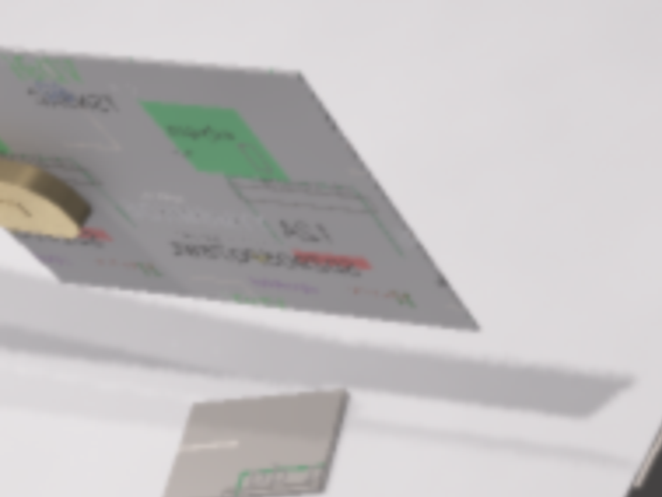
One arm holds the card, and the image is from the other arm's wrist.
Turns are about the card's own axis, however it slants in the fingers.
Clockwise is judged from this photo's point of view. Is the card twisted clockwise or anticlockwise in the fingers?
Clockwise
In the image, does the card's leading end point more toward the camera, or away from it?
Toward
